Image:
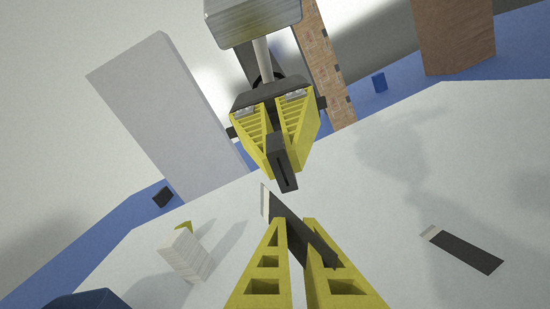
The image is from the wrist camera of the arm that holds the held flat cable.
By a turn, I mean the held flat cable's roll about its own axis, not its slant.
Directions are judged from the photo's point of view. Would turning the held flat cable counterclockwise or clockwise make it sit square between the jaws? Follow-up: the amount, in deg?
0.3° counterclockwise

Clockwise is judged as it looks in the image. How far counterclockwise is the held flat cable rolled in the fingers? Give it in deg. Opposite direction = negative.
-0.3

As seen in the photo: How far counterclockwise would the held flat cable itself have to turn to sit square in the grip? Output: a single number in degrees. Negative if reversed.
0.3
